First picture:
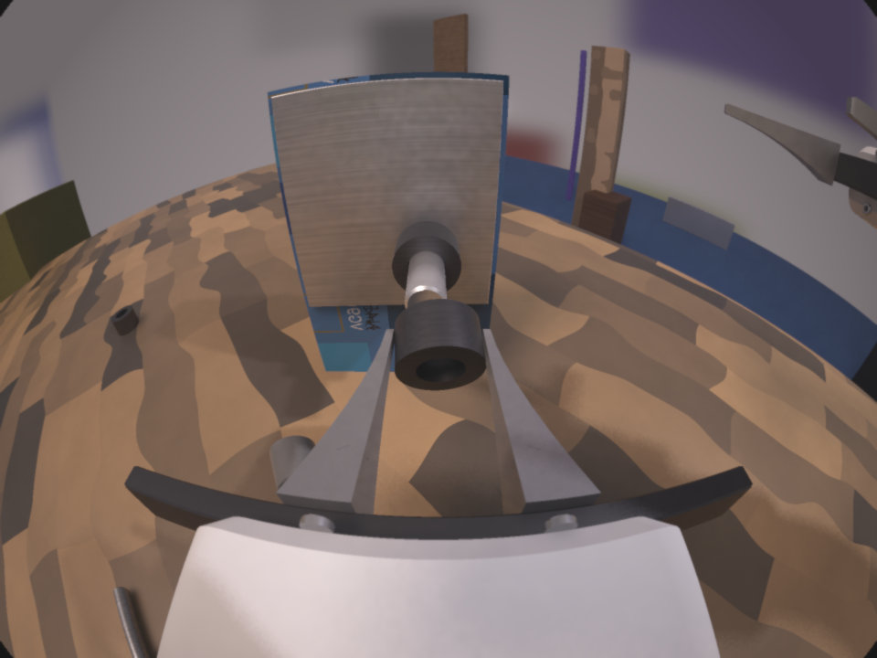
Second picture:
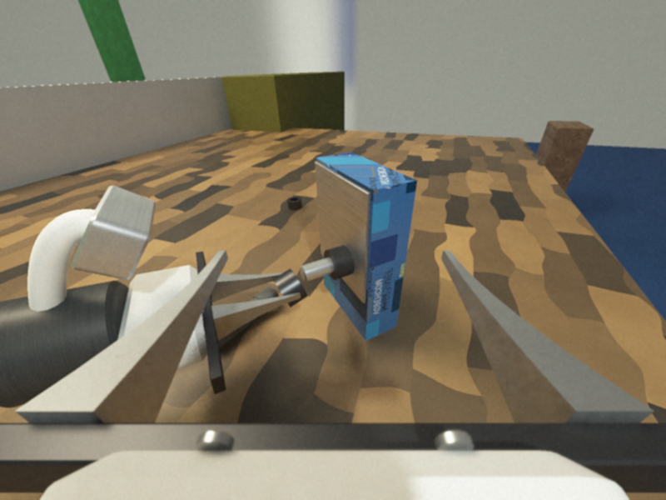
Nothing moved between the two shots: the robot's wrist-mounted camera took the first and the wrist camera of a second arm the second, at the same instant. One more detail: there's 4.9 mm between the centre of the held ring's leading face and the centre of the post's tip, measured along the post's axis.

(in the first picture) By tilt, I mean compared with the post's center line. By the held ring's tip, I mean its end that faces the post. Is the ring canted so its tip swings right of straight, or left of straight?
Left
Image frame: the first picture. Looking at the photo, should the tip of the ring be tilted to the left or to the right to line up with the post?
To the right.
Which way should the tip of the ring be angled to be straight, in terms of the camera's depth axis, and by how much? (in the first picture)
Away from the camera, 16°
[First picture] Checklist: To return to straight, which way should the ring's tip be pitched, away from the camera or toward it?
The tip should be pitched 16° away from the camera.
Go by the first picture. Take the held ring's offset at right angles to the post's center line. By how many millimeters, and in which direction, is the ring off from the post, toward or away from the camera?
4.2 mm away from the camera
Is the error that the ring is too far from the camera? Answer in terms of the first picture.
Yes
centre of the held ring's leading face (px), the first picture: [436, 325]
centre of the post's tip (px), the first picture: [425, 305]
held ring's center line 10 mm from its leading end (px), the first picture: [439, 353]
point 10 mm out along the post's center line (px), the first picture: [425, 325]
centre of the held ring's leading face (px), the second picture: [298, 282]
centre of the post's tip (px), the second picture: [302, 274]
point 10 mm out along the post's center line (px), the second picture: [290, 277]
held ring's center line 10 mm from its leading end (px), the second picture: [287, 289]
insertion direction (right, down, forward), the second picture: [0.89, -0.27, 0.37]
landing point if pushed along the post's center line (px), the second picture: [304, 280]
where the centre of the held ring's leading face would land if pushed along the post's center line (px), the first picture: [436, 316]
